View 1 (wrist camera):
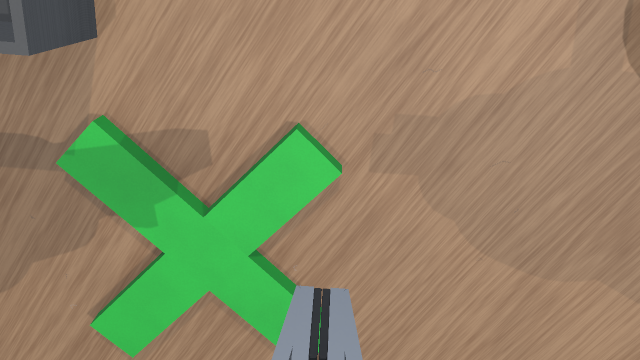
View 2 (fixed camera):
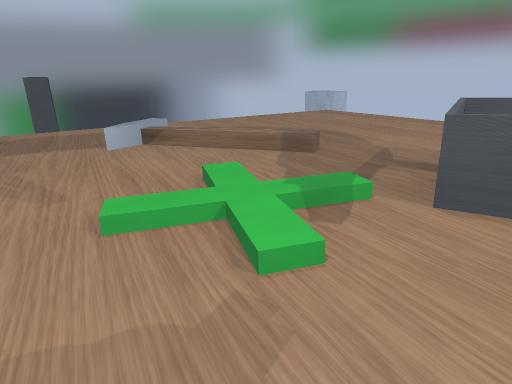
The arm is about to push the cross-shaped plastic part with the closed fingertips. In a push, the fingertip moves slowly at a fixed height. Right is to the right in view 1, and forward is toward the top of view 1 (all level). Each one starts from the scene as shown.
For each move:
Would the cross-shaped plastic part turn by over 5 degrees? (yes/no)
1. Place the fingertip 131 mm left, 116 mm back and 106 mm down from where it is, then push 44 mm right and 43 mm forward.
no
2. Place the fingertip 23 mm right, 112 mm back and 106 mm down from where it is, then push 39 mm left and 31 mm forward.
no
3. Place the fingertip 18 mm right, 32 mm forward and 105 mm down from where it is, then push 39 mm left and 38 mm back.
no
